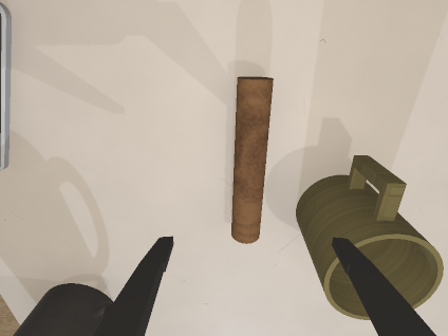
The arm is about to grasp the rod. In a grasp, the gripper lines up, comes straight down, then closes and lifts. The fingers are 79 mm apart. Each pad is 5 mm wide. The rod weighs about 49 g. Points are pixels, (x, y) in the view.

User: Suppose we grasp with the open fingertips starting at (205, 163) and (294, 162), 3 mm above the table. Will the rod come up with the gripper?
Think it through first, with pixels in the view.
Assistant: Way in: clear.
The fingers overlap it by 24 mm from their tips.
Width at the pads: 26 mm
Once gripped, the pads press on it head-on.
Weight: about 49 g
Center of mass: (249, 165), 3 mm horizontally from the middle of where it's gripped
The pads can hold that.
Answer: Yes.
